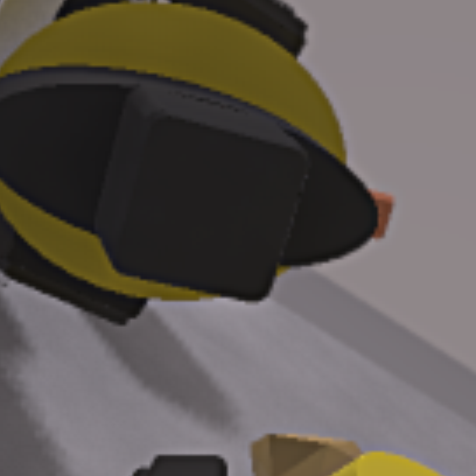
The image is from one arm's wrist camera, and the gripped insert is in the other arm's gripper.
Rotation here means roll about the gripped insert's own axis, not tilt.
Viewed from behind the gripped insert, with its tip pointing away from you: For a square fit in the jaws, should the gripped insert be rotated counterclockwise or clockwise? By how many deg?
16° counterclockwise
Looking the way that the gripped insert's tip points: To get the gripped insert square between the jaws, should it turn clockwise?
No
